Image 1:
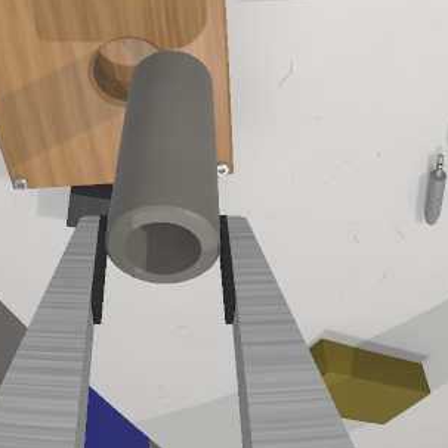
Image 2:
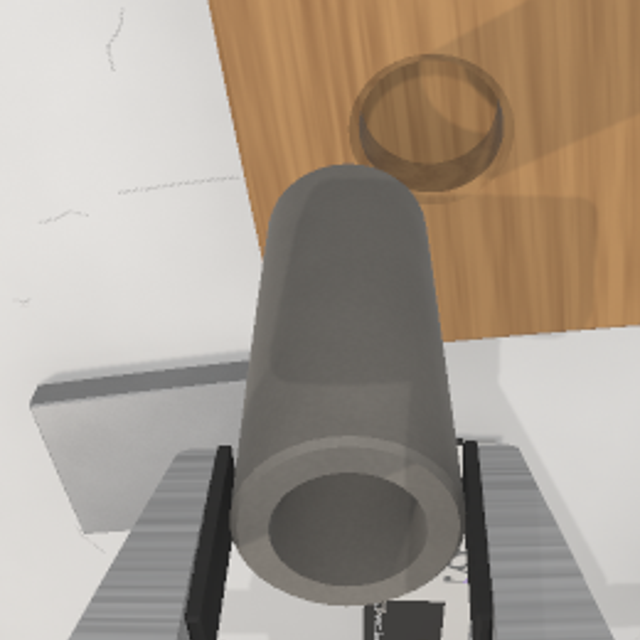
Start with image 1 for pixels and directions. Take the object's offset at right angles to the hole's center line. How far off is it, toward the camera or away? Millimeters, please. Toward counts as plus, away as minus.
+11.0 mm
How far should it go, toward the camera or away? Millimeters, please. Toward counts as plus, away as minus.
-11.0 mm
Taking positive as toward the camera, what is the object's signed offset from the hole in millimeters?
+11.0 mm
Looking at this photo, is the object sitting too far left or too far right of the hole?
It's sitting too far right.
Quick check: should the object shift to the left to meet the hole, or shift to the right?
It should shift to the left.
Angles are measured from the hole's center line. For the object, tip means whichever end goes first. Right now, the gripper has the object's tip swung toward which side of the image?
Right
